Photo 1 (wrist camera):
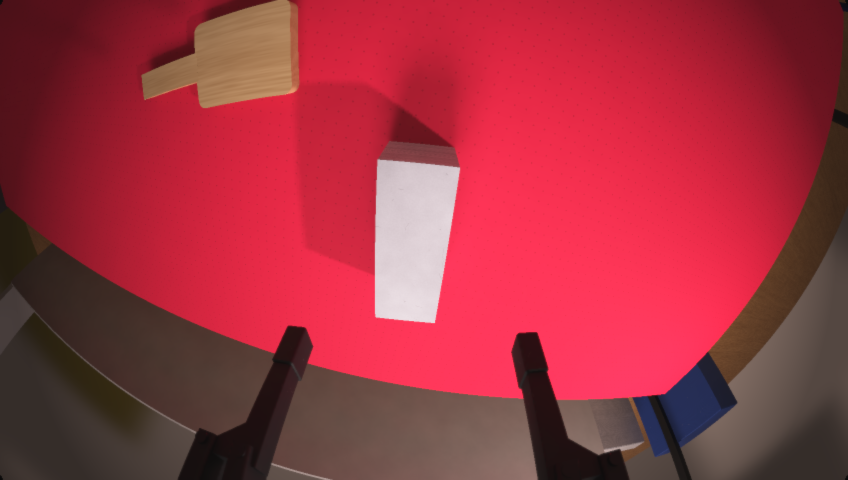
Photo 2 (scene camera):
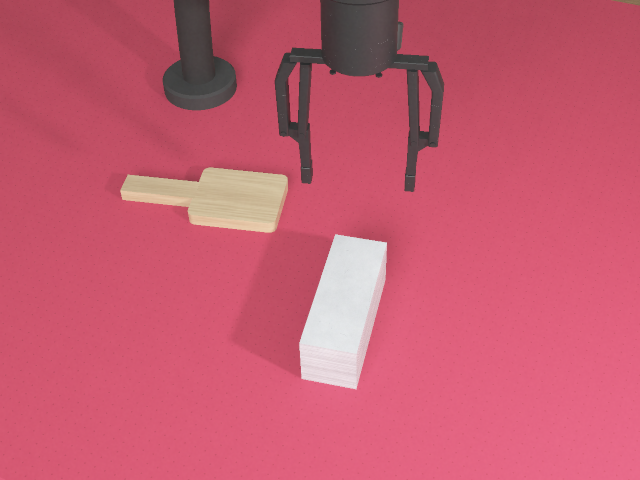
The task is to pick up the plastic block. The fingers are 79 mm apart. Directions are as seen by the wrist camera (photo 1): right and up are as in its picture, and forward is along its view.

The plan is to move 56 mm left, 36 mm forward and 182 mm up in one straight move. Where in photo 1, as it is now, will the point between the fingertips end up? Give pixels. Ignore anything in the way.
(325, 11)

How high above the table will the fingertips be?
35 mm

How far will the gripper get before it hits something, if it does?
All the way
